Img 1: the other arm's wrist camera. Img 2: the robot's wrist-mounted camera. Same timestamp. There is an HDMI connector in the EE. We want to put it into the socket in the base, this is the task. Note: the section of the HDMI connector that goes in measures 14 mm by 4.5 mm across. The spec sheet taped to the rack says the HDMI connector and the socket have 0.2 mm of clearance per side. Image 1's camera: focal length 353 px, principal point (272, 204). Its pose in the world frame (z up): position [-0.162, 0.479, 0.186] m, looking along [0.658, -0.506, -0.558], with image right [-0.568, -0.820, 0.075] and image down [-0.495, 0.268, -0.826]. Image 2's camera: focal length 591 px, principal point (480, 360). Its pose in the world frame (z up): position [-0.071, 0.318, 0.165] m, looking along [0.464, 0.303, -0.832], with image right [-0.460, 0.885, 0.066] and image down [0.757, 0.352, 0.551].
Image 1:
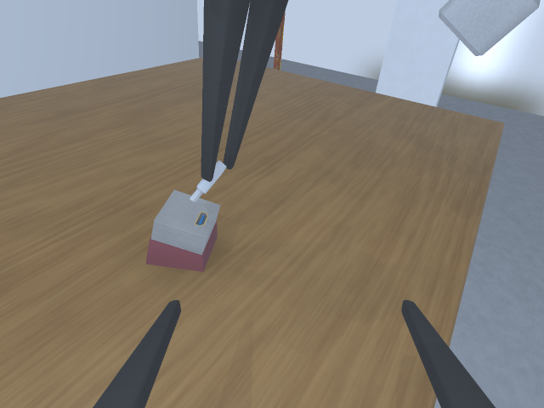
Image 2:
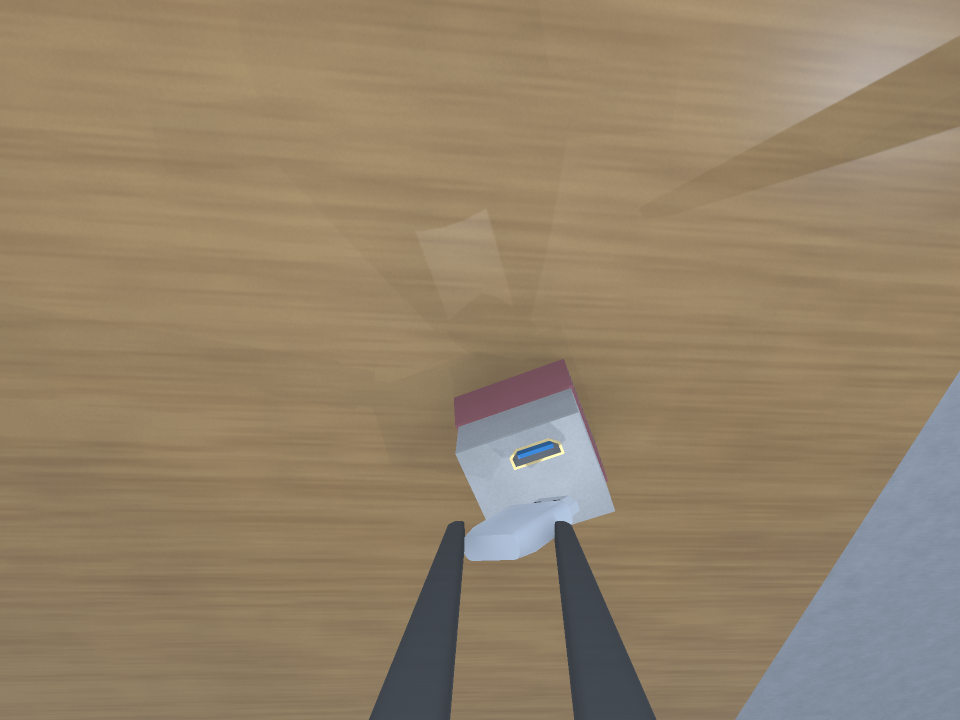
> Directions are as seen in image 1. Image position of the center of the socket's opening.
(201, 219)
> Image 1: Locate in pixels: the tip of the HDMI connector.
(192, 199)
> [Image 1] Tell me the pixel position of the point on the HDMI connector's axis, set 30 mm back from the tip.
(221, 165)
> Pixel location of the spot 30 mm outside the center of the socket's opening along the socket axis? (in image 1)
(210, 184)
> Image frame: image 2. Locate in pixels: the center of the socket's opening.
(535, 452)
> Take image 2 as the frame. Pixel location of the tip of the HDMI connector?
(556, 504)
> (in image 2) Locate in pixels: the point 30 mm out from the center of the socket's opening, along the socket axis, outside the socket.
(543, 512)
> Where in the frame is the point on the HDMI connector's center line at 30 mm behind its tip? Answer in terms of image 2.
(494, 544)
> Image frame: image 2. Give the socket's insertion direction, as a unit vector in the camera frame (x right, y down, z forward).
[0.02, -0.36, 0.93]
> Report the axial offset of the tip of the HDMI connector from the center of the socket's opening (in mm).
15.2 mm
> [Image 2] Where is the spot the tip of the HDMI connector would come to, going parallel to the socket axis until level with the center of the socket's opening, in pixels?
(551, 475)
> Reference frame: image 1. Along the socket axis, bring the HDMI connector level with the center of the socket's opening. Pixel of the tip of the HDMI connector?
(188, 216)
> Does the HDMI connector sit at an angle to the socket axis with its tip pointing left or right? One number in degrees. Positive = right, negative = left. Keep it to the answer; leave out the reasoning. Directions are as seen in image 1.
-26
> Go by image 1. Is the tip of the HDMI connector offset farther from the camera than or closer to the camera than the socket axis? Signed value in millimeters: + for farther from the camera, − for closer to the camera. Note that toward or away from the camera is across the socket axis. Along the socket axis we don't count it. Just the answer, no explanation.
-0.5
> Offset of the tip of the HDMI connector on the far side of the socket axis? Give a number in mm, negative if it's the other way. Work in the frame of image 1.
-0.5
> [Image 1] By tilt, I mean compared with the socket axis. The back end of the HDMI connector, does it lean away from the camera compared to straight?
Yes
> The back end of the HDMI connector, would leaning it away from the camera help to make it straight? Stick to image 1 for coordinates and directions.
No
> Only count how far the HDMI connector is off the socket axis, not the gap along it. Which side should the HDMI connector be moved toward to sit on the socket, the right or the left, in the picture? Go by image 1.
right
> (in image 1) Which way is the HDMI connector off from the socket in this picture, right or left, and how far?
Left, 9.2 mm
